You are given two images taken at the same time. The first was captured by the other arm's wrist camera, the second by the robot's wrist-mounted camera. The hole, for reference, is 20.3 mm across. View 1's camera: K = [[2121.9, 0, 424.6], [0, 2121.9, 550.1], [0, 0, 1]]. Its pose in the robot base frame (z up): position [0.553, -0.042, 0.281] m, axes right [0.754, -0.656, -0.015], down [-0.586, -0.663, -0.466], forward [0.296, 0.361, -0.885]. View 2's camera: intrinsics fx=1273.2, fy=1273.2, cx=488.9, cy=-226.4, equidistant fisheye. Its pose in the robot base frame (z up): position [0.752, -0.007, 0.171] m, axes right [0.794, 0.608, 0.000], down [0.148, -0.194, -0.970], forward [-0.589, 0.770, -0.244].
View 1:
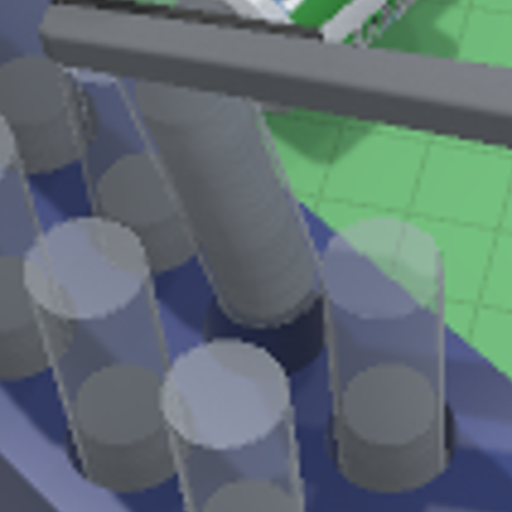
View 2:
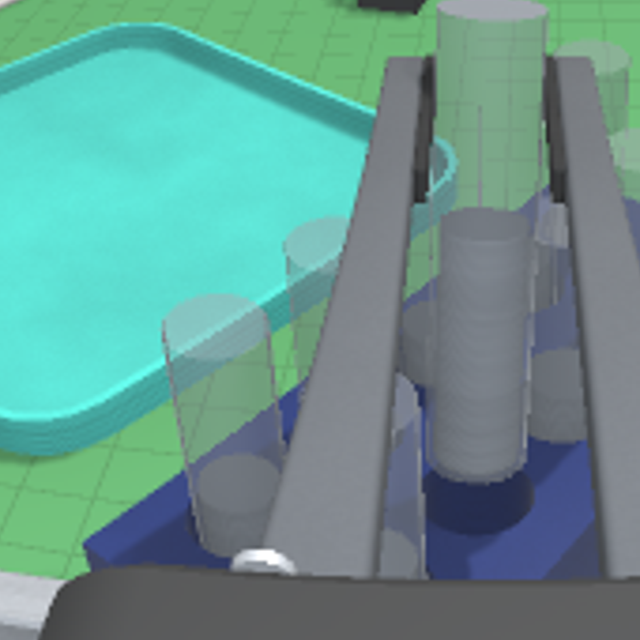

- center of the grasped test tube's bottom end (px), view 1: [272, 288]
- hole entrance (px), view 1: [266, 325]
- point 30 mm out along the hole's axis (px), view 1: [249, 208]
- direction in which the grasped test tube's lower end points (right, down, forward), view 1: [0.21, 0.52, 0.83]
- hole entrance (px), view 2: [476, 494]
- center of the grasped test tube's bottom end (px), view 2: [475, 459]
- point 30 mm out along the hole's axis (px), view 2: [475, 368]
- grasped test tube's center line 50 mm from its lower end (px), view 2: [485, 190]
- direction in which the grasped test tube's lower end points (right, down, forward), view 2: [-0.04, 1.00, 0.04]
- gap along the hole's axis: 11 mm
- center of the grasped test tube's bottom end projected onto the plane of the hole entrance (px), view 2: [475, 501]
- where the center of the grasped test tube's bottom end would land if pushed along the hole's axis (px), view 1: [277, 327]
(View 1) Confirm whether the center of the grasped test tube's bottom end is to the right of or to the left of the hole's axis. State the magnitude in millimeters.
right, 2 mm
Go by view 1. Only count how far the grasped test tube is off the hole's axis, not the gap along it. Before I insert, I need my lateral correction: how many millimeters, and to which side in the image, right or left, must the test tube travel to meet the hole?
2 mm, left
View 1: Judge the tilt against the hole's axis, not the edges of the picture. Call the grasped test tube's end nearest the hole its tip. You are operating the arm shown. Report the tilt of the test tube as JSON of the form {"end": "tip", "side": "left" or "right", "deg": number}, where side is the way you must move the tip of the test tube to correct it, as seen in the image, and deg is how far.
{"end": "tip", "side": "left", "deg": 10.4}
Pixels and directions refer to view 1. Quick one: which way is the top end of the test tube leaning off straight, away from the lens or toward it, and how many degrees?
Away from the lens, 6.1°
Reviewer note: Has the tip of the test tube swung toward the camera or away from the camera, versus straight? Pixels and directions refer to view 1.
The tip has swung 6.1° toward the camera.
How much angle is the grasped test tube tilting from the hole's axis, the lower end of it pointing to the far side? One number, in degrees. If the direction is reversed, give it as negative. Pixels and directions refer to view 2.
-11.8
